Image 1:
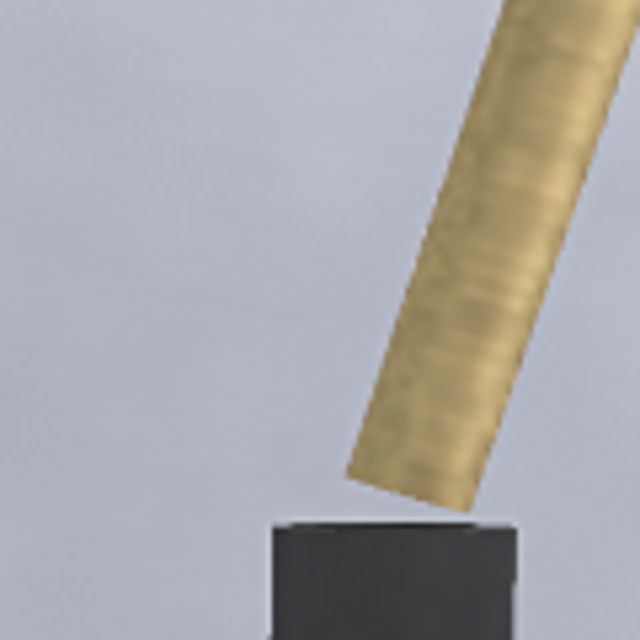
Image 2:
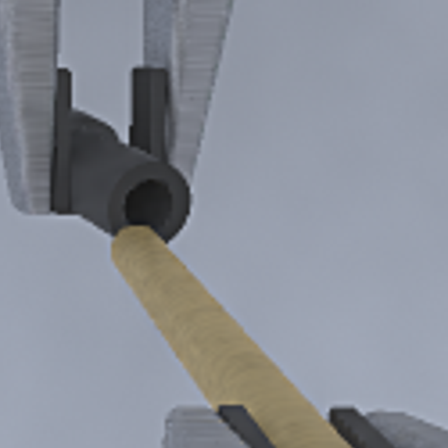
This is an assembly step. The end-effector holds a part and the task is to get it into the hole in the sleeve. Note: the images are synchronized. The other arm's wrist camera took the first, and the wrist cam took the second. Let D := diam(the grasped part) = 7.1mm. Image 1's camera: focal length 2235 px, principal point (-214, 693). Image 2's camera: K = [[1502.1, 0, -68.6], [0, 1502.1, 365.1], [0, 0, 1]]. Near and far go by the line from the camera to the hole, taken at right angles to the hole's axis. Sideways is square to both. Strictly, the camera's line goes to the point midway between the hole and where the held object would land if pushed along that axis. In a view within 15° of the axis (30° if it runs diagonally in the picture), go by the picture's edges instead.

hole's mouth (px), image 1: (393, 527)
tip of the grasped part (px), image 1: (406, 494)
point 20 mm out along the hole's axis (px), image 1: (403, 144)
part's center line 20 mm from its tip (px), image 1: (527, 140)
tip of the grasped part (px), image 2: (136, 250)
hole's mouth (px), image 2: (149, 206)
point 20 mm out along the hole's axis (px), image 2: (216, 243)
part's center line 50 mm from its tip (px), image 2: (204, 337)
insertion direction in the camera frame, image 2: [-0.29, -0.33, 0.90]
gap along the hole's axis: 1.6 mm
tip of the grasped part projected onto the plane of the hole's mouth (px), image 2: (131, 247)
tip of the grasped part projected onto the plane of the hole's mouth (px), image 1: (405, 522)
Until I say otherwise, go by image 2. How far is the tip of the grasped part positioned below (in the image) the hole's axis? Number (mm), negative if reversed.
6.2
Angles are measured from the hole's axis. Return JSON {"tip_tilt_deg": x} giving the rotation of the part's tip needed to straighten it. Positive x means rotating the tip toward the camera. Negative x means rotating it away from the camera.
{"tip_tilt_deg": 16}
